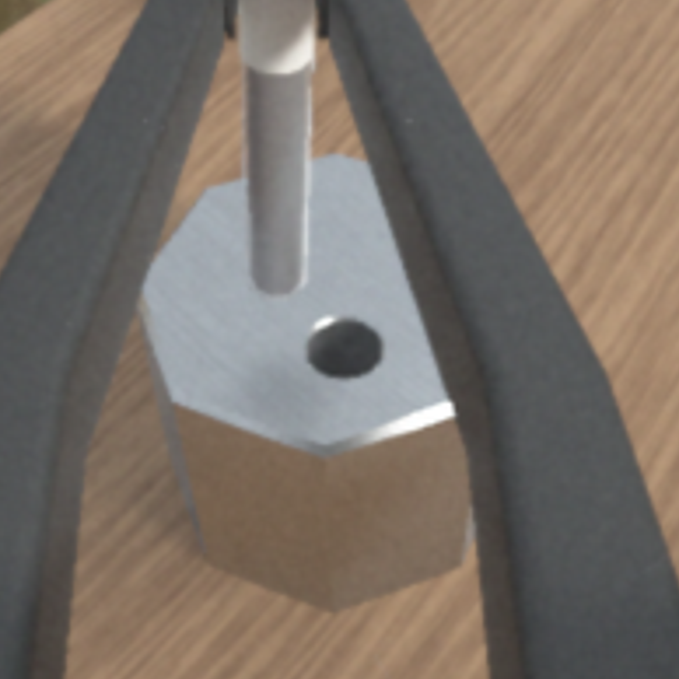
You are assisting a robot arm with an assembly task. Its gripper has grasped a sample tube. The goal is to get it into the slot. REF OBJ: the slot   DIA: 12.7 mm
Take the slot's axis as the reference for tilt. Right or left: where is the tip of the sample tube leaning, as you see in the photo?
left
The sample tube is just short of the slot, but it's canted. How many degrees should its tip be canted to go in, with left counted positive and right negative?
-3°
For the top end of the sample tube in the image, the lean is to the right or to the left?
right
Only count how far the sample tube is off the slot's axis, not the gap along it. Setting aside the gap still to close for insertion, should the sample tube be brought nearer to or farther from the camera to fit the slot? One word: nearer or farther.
nearer
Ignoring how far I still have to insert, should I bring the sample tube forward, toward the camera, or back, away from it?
I should bring it forward.
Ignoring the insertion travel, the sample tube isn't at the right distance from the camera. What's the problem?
It's too far from the camera.
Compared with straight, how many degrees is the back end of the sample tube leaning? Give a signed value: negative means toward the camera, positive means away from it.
-4°
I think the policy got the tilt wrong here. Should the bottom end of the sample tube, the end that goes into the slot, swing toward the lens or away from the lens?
toward
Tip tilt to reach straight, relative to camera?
4° toward the camera.
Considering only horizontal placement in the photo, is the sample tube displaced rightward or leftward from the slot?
It's displaced leftward.
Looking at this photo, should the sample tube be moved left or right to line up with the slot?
It should be moved right.
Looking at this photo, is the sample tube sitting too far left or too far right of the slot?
It's sitting too far left.
